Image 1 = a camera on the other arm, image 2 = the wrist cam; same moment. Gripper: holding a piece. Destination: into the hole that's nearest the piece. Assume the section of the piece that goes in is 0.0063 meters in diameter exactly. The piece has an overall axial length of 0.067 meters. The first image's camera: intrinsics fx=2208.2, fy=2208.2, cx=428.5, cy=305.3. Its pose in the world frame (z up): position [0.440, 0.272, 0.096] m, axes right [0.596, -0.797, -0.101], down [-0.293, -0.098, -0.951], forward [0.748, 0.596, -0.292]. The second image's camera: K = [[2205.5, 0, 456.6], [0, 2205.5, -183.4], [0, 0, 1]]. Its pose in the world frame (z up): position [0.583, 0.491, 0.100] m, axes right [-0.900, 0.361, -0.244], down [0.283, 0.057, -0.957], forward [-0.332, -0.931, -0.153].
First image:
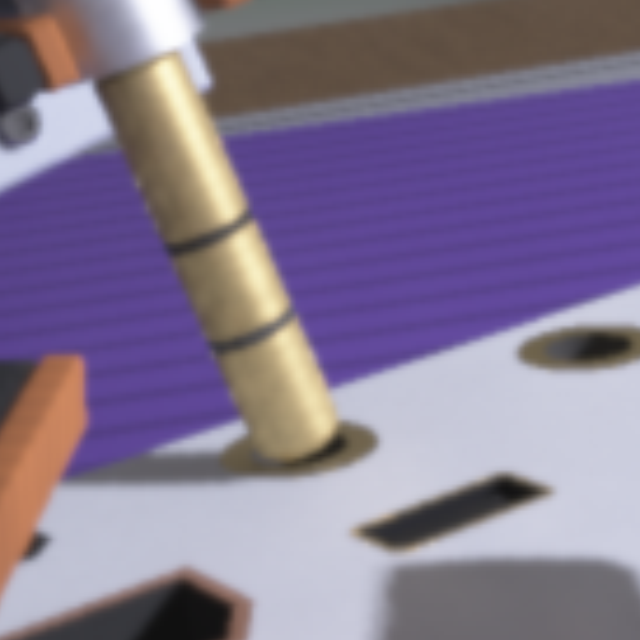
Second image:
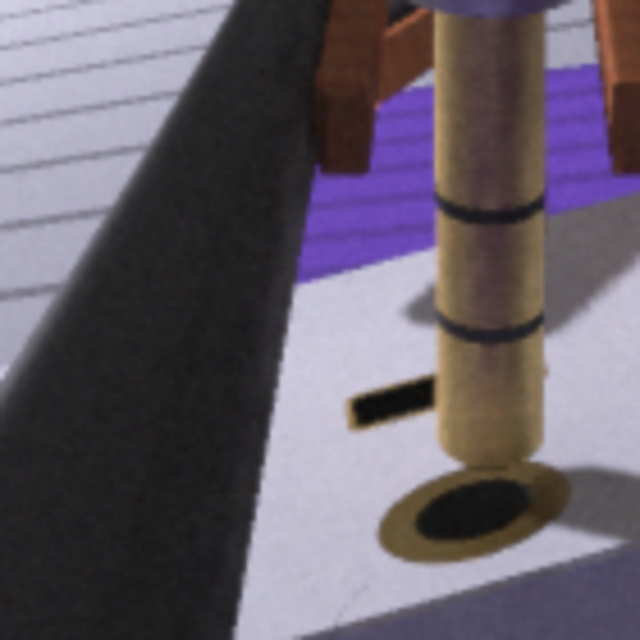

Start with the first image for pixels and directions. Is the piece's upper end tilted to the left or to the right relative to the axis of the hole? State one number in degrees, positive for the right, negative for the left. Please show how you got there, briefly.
Tip at (302, 444)
30 mm back along its center line: (129, 54)
If it were straight, that would be at (249, 24)
The difference has a component of 122.4 px to the left
At about 15.09 px/mm, that's 122.4 / 15.09 = 8.1 mm
Its upper end leans asin(8.1 / 30) = 16° that way, so its tip points to the right
=> -16

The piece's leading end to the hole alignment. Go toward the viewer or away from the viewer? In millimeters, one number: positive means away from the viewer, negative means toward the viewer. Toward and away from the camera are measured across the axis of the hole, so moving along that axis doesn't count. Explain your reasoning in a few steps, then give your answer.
The first image: tip at (302, 444), hole at (299, 448)
The second image: tip at (490, 451), hole at (473, 510)
Let g be the gap along the axis, d the offset away from the first image's camera, and s the offset to the right in the first image
s ≈ 0.2 mm
In the first image it looks 0.2 mm out along the axis: 0.94 g + 0.35 d = 0.2
In the second image it looks 3.0 mm out along the axis: 0.9 g - 0.37 d + 0.23 s = 3.0
Solving: g = 1.7 mm, d = -3.9 mm
=> +3.9
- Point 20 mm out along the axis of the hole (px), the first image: (265, 181)
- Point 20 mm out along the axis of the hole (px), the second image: (388, 191)
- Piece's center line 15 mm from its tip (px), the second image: (490, 224)
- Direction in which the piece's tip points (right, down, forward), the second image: [0.00, 0.96, 0.28]
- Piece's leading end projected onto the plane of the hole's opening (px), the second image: (497, 476)
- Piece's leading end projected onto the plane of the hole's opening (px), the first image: (305, 467)

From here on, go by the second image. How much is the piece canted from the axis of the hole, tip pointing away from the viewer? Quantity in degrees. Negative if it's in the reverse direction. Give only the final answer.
+9

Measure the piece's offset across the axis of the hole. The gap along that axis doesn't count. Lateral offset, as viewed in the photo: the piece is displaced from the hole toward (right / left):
Right
